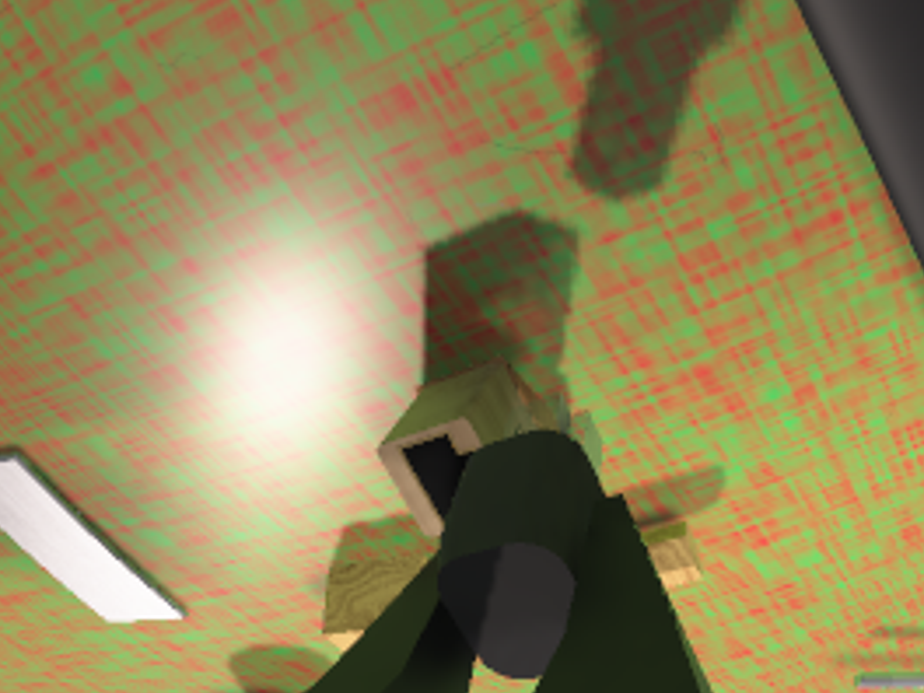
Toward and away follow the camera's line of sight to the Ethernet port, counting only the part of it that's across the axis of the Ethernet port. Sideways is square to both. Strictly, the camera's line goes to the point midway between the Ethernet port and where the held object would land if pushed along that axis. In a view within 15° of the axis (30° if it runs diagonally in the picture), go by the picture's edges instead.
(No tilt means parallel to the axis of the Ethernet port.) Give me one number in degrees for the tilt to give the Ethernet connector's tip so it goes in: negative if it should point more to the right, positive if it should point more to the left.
-4.6°
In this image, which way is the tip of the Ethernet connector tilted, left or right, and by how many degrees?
Left, 4.6 degrees
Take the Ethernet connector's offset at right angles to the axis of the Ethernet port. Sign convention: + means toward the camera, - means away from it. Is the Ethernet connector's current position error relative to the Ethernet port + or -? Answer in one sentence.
The error is +.
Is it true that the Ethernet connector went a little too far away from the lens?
No
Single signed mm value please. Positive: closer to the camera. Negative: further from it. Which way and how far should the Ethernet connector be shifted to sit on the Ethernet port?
-13.5
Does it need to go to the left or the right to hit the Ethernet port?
left
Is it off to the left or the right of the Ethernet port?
right
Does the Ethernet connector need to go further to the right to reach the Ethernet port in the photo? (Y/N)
N
